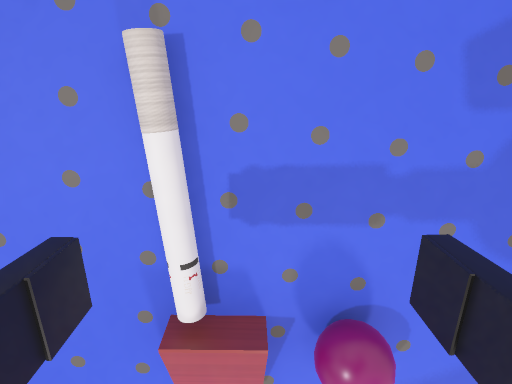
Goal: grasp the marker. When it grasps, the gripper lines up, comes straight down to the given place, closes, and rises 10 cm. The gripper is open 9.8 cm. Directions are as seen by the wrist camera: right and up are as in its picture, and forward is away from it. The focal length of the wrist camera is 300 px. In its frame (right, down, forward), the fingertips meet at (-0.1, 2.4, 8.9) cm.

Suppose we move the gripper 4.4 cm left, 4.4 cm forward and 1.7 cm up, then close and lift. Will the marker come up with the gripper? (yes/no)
no

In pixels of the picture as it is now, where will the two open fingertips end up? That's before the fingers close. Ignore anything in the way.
(42, 207) and (263, 206)

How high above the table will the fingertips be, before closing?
2.1 cm

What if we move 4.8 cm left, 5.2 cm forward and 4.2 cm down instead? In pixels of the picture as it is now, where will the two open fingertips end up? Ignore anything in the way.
(47, 332) and (256, 330)
